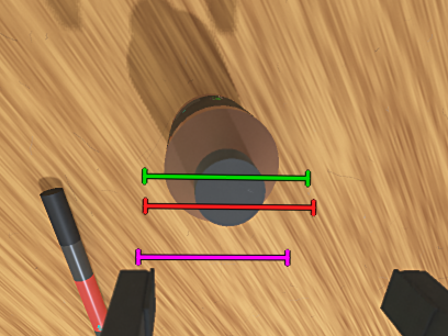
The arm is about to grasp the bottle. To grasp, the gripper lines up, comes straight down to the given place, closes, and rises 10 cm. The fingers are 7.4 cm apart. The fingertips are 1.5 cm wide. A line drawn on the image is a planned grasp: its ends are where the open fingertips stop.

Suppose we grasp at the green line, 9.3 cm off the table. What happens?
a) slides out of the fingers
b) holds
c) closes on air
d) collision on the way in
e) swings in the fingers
b
